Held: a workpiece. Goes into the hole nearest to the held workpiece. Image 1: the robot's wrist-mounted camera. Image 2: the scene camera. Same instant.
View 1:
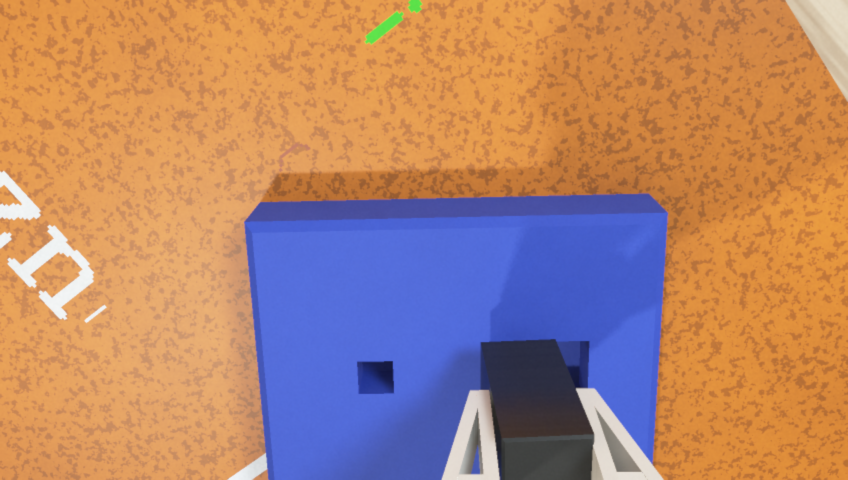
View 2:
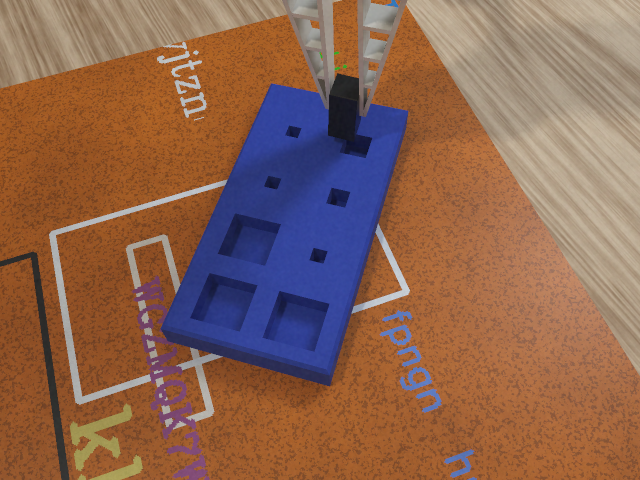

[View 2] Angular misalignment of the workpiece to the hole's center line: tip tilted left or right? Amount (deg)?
2 degrees left
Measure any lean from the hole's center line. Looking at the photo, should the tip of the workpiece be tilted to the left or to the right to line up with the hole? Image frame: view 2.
To the right.
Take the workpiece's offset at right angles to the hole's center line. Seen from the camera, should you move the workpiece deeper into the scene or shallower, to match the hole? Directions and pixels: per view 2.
Shallower
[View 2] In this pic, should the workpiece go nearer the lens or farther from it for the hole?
Nearer
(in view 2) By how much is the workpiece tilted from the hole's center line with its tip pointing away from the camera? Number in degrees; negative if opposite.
3
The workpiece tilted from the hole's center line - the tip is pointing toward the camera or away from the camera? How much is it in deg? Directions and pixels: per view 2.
3 degrees away
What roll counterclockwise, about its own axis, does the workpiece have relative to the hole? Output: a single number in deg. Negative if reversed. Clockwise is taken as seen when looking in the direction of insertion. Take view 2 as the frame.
0
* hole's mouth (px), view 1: (552, 374)
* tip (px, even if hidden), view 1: (517, 372)
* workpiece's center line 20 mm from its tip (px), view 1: (531, 423)
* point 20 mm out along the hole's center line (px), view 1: (565, 419)
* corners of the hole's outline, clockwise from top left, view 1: (516, 342), (589, 340), (587, 406), (516, 407)
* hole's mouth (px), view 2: (356, 145)
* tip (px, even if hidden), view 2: (344, 128)
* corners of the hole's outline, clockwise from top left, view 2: (346, 132), (372, 137), (365, 158), (339, 152)
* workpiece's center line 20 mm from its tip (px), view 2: (345, 107)
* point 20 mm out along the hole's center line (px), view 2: (356, 122)
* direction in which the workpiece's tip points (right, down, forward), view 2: [-0.01, 0.46, 0.89]
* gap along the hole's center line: 7.3 mm
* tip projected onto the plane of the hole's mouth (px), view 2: (344, 136)
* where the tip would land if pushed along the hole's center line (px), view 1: (514, 358)
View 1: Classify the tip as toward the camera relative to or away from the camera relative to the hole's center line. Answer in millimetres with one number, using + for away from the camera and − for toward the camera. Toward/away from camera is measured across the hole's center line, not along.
-6.0
